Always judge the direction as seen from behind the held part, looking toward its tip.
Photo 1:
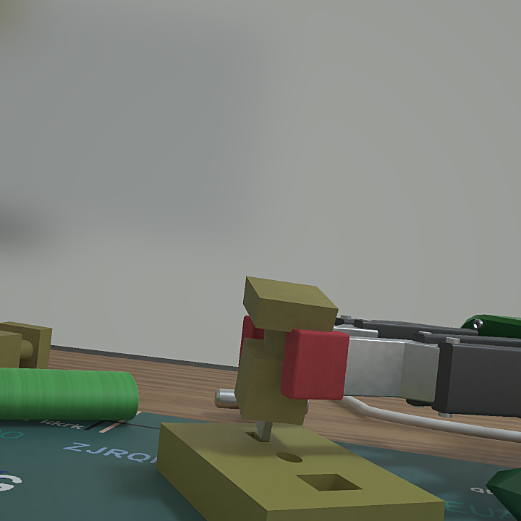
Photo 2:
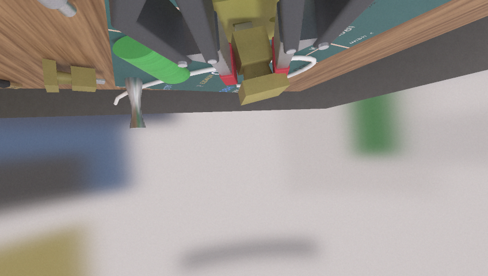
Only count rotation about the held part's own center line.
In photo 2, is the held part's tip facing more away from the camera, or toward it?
Away
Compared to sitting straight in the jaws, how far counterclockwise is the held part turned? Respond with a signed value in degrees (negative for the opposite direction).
-14
